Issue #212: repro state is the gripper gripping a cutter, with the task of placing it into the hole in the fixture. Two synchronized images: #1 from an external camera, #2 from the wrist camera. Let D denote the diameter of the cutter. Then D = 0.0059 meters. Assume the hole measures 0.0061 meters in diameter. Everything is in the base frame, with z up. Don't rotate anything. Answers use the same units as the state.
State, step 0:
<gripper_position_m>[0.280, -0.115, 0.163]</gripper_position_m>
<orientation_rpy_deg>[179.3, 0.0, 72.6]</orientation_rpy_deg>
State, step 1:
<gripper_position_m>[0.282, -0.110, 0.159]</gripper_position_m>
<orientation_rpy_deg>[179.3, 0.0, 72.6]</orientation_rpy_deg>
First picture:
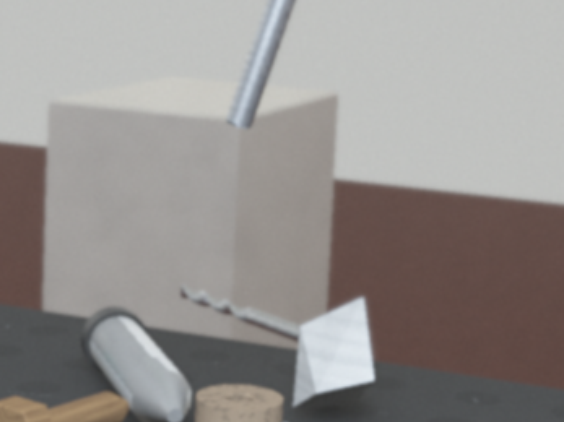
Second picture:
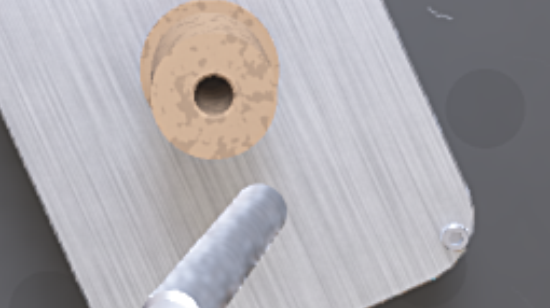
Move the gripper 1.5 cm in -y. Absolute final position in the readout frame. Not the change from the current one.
[0.282, -0.125, 0.159]

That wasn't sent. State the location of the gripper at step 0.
[0.280, -0.115, 0.163]

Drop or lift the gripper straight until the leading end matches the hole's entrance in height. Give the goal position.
[0.282, -0.110, 0.098]
